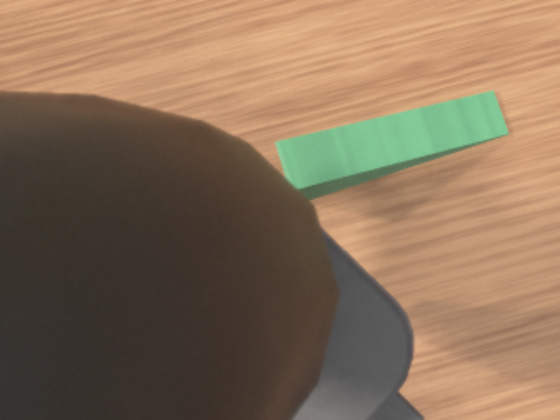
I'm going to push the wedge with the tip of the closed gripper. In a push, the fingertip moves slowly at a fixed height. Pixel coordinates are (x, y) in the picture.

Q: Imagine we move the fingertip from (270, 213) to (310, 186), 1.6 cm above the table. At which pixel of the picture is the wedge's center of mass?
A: (368, 151)

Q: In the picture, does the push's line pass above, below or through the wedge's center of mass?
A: Through it

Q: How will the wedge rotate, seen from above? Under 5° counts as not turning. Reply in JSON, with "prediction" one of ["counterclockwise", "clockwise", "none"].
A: {"prediction": "none"}
